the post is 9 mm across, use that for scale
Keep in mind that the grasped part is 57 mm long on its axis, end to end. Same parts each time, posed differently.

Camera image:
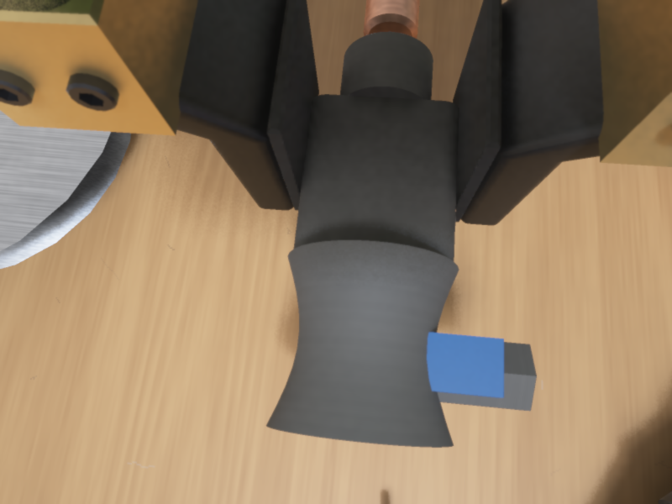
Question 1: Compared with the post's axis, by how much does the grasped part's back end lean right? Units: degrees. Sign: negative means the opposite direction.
0.0
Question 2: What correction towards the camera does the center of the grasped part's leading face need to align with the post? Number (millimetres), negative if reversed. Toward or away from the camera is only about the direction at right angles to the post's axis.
0.0
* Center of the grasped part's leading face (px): (388, 61)
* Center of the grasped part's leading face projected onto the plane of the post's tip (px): (390, 37)

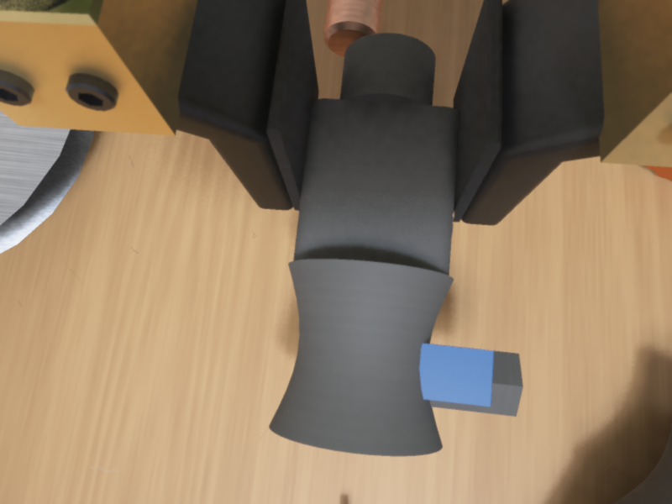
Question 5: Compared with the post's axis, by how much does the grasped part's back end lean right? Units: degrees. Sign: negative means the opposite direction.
-0.3
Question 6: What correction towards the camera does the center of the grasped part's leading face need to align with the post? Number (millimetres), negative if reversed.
-0.2
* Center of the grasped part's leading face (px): (389, 58)
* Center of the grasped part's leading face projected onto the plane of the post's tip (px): (390, 47)

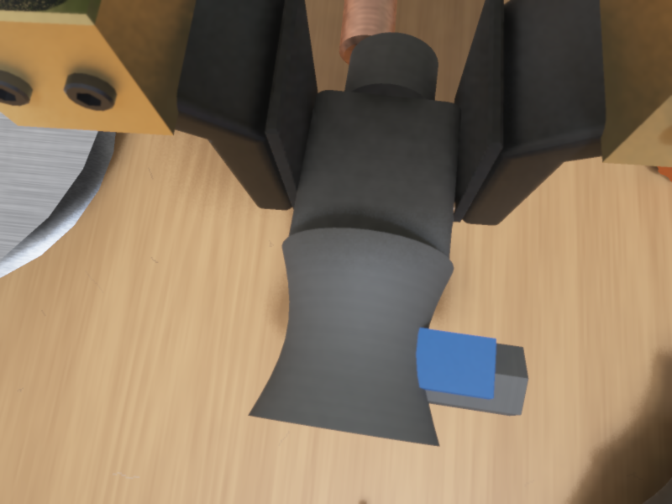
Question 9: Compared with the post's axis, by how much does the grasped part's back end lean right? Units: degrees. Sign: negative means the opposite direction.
-3.1
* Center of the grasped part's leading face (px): (393, 63)
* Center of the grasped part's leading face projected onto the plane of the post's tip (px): (394, 59)

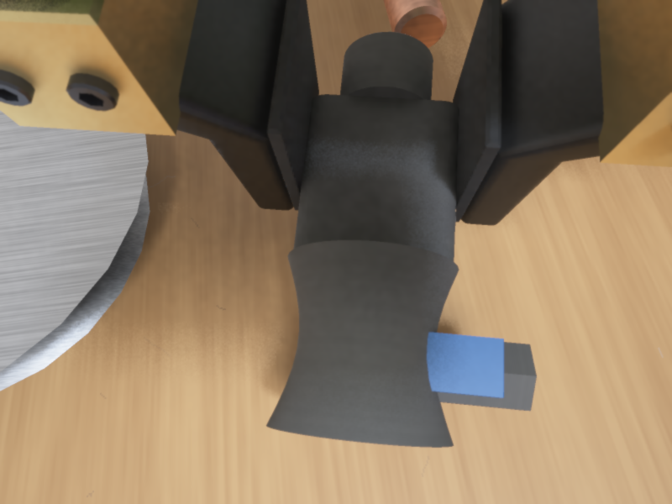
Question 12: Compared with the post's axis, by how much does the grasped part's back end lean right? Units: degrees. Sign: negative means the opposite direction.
-16.6
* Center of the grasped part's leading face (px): (388, 61)
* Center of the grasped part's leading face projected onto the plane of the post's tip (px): (382, 41)

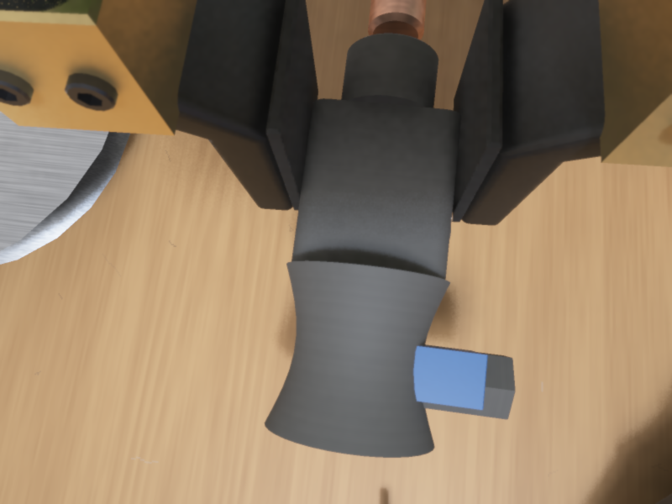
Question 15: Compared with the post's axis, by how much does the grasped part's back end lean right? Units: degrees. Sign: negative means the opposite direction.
-1.3
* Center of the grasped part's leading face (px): (392, 58)
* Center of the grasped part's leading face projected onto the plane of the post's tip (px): (394, 36)

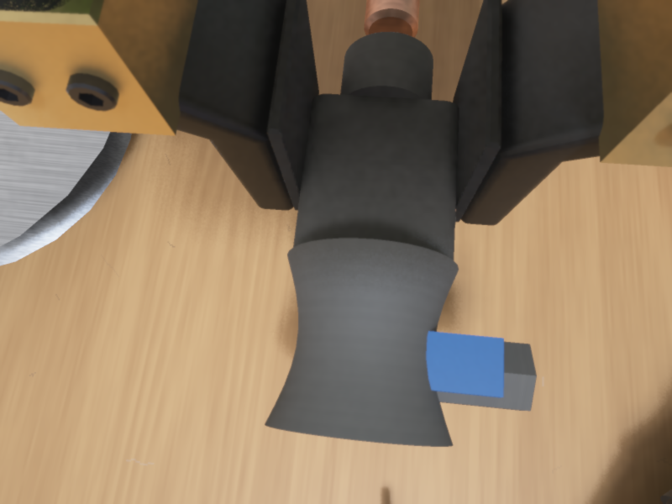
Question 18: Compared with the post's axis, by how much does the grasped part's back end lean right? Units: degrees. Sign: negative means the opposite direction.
-0.2
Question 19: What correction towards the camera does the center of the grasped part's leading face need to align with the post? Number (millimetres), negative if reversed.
0.1
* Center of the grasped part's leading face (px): (388, 61)
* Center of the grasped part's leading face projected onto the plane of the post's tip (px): (390, 33)

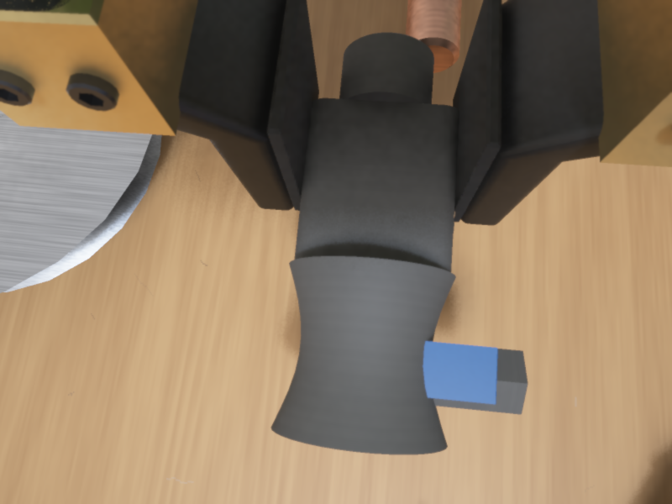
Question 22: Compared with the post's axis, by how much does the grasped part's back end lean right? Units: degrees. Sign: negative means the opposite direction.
-0.3
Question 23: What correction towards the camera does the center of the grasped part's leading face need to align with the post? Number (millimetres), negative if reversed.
-2.7
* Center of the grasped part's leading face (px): (388, 59)
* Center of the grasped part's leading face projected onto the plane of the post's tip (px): (389, 48)

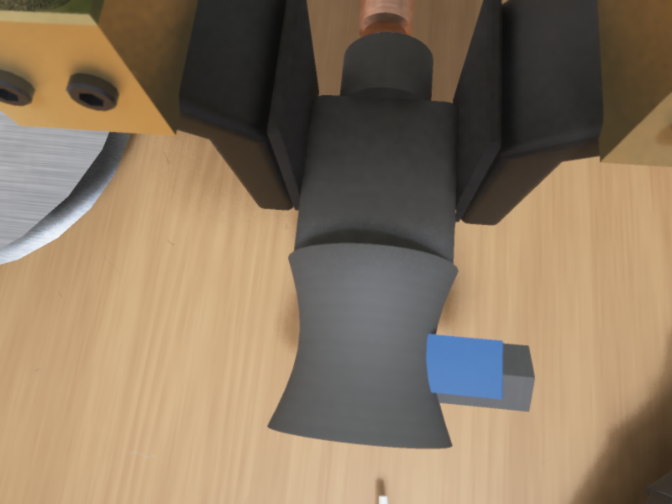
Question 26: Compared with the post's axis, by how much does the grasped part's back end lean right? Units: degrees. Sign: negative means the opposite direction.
0.0
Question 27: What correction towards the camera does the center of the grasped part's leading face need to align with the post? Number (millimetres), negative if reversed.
-1.2
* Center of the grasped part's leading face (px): (388, 61)
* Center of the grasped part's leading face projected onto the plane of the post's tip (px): (390, 31)
